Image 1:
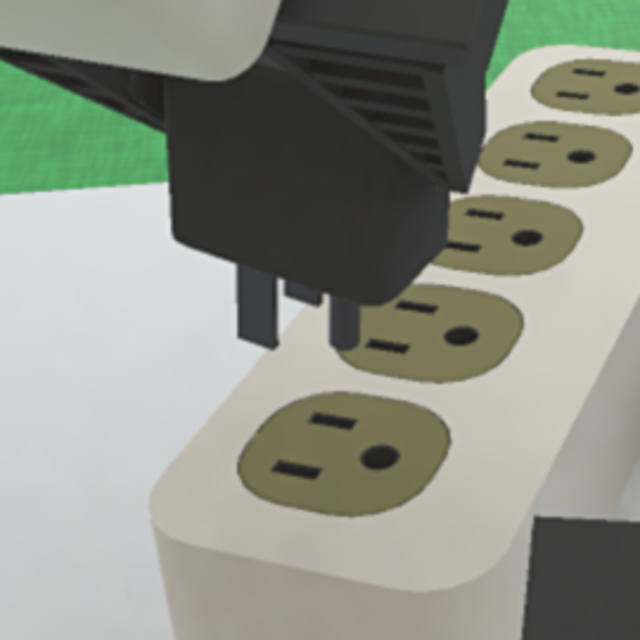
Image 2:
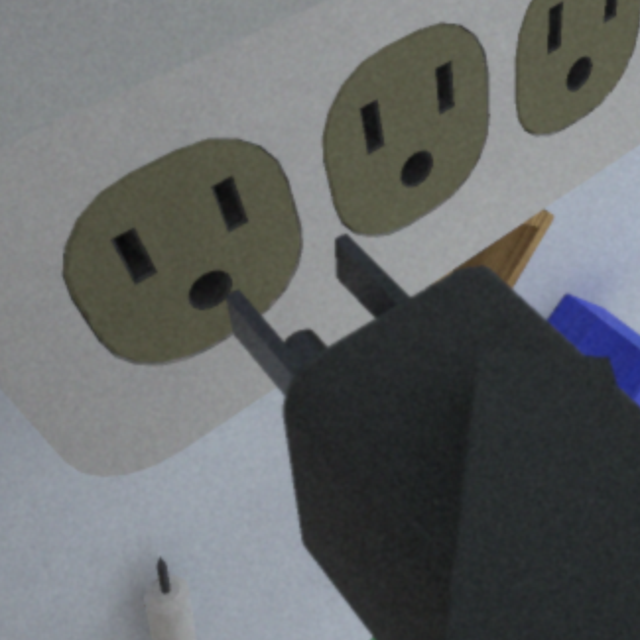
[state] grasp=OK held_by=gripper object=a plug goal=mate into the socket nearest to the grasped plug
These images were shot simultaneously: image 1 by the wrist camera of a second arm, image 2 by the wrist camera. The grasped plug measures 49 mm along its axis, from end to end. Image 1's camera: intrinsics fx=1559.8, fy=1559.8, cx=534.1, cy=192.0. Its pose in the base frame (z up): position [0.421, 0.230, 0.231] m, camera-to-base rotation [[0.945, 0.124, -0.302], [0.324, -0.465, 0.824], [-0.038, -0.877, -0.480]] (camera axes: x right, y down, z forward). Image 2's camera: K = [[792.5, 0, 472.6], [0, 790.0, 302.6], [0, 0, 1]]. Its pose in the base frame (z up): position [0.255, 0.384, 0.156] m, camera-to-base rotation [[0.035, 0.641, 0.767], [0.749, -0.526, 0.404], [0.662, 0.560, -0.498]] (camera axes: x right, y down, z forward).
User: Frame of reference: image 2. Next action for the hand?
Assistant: Tilt the plug's rear end 7 deg toward the camera, pivoting on its tip. Twist it 5 deg counterclockwise, as seen from its rear end. Shift the plug 3.8 mm left and 4.1 mm away from the camera. Then push it straight in.

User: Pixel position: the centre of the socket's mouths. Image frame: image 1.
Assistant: (345, 450)

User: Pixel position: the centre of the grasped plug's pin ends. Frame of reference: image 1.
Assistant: (310, 332)

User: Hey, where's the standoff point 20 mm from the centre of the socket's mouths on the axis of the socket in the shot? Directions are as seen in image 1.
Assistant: (332, 343)

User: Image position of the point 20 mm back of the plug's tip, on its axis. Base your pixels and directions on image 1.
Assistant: (310, 220)

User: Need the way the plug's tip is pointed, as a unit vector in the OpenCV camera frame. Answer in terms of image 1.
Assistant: [-0.08, 0.85, 0.51]

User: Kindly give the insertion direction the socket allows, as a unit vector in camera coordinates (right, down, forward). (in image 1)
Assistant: [0.04, 0.88, 0.48]

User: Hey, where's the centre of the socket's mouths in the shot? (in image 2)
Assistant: (196, 259)

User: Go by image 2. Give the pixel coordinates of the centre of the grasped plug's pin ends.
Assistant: (291, 310)

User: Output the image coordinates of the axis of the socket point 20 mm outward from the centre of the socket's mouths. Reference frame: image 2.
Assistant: (284, 354)

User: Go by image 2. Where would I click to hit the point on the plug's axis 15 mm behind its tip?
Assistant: (376, 405)

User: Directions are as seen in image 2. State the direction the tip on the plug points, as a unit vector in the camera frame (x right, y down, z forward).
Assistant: [-0.66, -0.63, 0.40]

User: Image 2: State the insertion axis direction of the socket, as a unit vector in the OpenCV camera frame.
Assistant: [-0.66, -0.56, 0.50]

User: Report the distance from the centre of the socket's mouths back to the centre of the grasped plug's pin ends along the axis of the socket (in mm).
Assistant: 19.3

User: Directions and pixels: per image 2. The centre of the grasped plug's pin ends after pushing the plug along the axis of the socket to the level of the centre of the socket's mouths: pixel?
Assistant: (203, 220)

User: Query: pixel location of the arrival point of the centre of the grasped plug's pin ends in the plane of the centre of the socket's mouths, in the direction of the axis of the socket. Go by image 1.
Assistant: (323, 435)

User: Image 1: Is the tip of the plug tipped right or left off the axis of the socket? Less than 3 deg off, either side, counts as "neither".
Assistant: left
